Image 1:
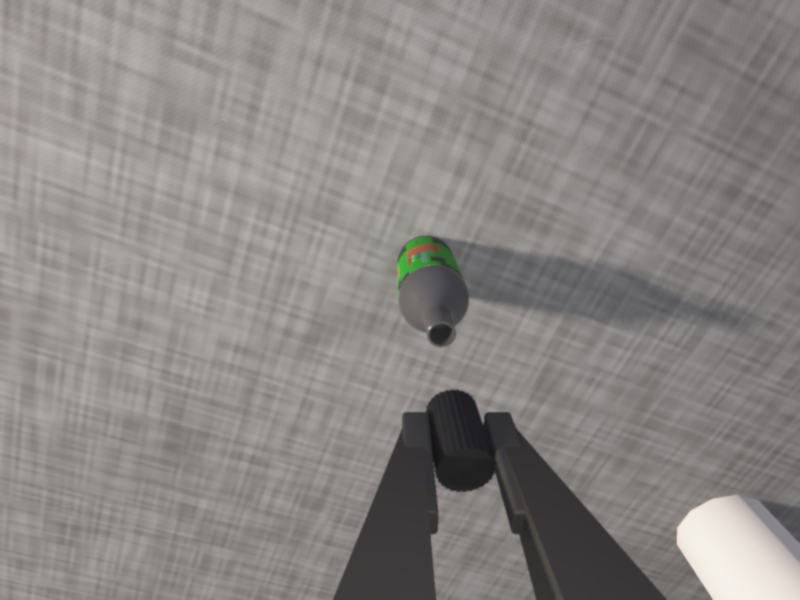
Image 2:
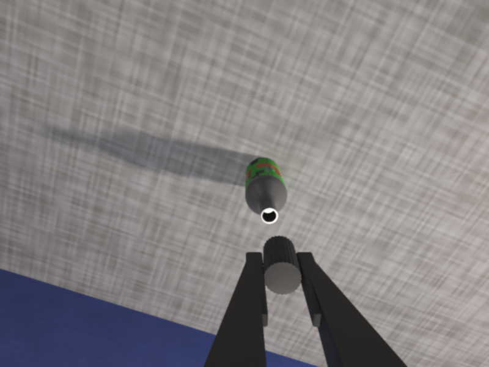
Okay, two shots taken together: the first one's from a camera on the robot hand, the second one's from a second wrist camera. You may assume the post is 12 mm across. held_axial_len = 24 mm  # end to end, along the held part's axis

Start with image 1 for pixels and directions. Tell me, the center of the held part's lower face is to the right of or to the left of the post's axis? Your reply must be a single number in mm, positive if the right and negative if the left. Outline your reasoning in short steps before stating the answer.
Leading end at (451, 409), post at (441, 334)
Gap along the axis ≈ 45.3 mm
Pushed straight on, it lands at (437, 341)
Its miss has a component of 5.5 px to the left
Scale that way ≈ 2.44 px/mm
Offset = 5.5 / 2.44 = 2.3 mm
Answer: -2.3

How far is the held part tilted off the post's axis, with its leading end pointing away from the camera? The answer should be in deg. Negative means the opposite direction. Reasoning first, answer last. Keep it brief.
If it were straight, the held part would be seen about 38° from end-on
It's seen about 42° from end-on
Its tail end leans 42 - 38 = 4° further from the camera, so its leading end points nearer to the camera
Answer: -4

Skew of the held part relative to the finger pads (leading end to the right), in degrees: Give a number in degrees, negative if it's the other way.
-3

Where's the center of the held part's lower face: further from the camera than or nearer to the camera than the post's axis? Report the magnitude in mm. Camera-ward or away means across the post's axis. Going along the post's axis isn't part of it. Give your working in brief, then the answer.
Image 1: leading end at (451, 409), post at (441, 334)
Image 2: leading end at (278, 249), post at (269, 216)
Let g be the gap along the axis, d the offset away from image 1's camera, and s the offset to the right in image 1
s ≈ -2.2 mm
In image 1 it looks 23.8 mm out along the axis: 0.47 g + 0.88 d + 0.01 s = 23.8
In image 2 it looks 17.8 mm out along the axis: 0.45 g - 0.89 d + 0.04 s = 17.8
Solving: g = 45.4 mm, d = 2.8 mm
Answer: Further, 2.8 mm

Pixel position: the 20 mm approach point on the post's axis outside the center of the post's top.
(447, 359)

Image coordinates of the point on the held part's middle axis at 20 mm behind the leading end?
(462, 458)

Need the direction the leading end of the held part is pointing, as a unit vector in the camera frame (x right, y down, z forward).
[-0.06, -0.45, 0.89]

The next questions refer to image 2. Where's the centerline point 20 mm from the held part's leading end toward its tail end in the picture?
(281, 272)

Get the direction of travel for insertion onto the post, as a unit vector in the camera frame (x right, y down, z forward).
[0.02, -0.34, 0.94]

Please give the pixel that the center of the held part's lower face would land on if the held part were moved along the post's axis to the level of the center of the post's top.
(271, 211)

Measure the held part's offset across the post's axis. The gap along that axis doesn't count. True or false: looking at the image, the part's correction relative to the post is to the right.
False

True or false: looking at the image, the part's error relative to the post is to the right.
True

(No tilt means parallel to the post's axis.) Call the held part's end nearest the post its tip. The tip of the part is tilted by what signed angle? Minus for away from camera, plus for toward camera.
-4°

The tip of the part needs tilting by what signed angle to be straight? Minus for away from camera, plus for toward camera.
+4°

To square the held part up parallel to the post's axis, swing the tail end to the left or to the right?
Right
